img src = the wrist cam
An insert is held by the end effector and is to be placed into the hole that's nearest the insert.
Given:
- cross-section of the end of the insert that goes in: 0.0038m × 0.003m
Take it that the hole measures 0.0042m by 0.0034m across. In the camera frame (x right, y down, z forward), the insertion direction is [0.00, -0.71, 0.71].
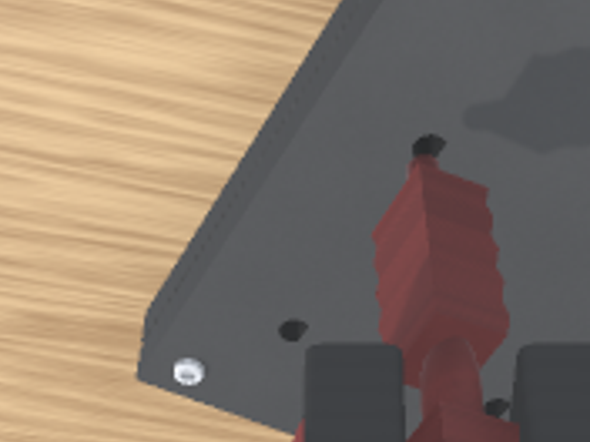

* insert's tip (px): (423, 167)
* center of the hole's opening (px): (429, 149)
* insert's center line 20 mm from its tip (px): (438, 293)
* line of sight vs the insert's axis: 40°
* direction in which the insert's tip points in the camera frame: [-0.04, -0.72, 0.69]
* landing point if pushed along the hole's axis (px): (421, 129)
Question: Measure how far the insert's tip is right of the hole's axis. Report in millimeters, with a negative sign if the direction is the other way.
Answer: -0.8
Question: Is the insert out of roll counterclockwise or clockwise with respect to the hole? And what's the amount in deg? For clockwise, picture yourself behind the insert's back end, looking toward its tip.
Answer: Hard to tell from this view: probably between 23° clockwise and 7° counterclockwise. I'd look again from closer, or from another side.
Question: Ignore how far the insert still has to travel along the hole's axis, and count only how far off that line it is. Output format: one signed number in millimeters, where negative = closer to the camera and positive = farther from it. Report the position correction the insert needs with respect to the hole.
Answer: 3.0
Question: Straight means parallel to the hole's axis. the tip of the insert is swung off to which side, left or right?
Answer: left
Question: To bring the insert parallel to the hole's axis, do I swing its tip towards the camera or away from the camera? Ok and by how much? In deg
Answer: 1° away
